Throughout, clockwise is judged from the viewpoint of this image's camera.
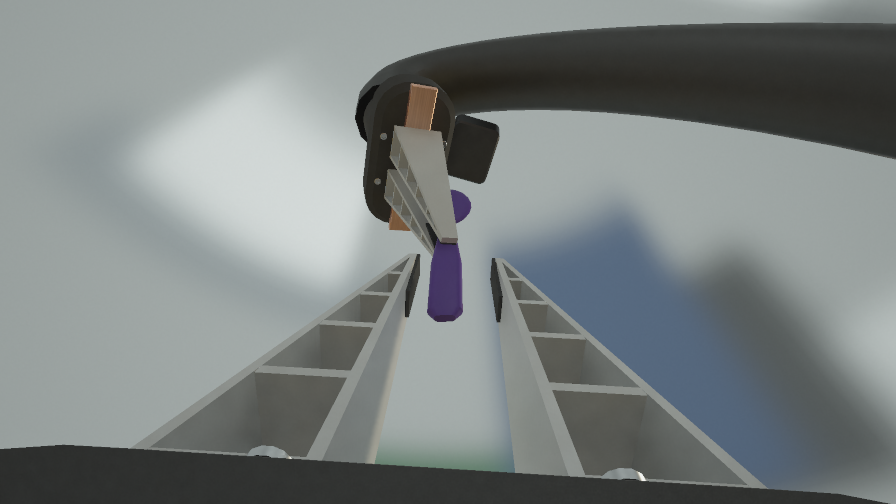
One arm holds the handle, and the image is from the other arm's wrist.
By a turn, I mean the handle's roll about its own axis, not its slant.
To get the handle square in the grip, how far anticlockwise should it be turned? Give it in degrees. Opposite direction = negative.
-15
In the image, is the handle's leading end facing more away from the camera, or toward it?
Toward
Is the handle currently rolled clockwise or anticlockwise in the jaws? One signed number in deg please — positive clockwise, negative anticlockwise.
-15
